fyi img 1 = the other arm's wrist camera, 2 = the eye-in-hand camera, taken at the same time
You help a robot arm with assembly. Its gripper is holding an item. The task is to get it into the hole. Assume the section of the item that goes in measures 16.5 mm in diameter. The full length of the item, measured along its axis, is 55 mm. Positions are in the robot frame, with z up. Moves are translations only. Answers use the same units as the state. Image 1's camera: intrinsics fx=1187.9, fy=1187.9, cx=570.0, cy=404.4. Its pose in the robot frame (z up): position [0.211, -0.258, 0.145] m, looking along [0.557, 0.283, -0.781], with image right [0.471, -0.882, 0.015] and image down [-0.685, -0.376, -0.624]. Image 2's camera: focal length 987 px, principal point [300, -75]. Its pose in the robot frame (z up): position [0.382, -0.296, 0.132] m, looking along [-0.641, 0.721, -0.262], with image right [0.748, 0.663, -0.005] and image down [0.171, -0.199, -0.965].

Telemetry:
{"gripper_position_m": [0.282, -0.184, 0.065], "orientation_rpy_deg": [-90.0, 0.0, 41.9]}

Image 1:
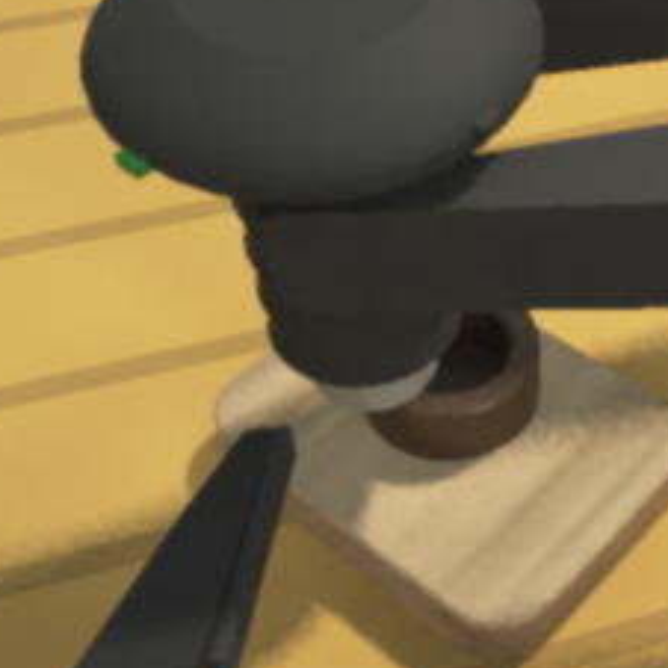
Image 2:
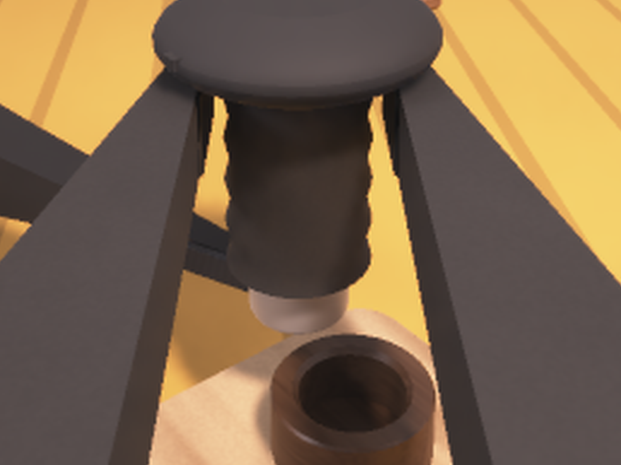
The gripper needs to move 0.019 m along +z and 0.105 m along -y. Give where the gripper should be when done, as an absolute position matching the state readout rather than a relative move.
[0.282, -0.289, 0.084]
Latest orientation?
[-90.0, 0.0, 41.9]
